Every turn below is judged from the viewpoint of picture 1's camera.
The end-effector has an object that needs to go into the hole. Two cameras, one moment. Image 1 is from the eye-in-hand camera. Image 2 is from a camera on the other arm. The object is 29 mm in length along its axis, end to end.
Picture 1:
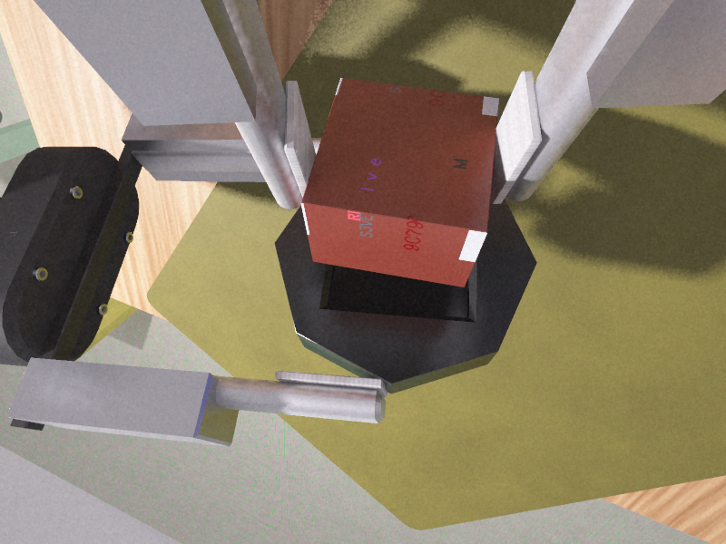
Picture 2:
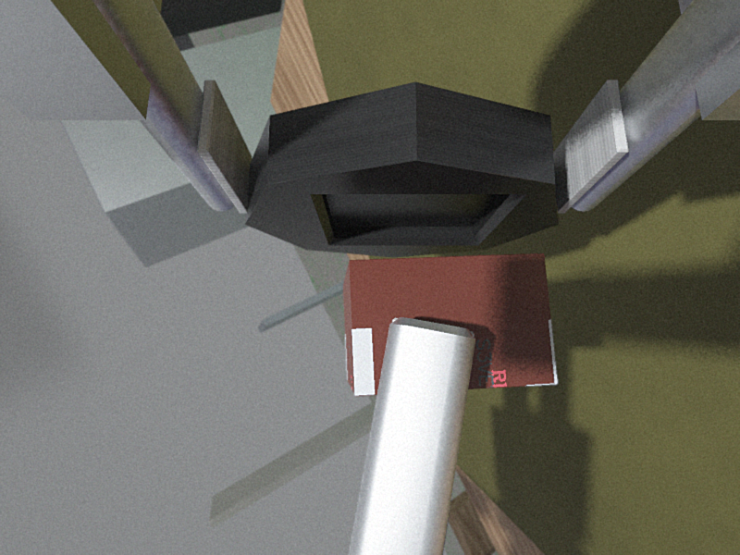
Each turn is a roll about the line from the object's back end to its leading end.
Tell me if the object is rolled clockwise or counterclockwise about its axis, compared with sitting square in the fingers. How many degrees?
Clockwise, 12°

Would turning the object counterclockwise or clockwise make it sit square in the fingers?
Counterclockwise
